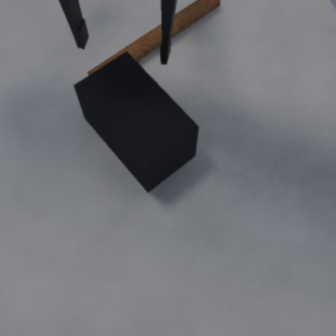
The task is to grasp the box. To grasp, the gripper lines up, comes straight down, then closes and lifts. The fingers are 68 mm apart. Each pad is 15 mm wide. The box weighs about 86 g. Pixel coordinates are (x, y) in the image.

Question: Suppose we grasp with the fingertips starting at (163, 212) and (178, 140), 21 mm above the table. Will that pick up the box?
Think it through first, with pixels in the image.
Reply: Way in: a finger hits the box at (187, 120).
Answer: No
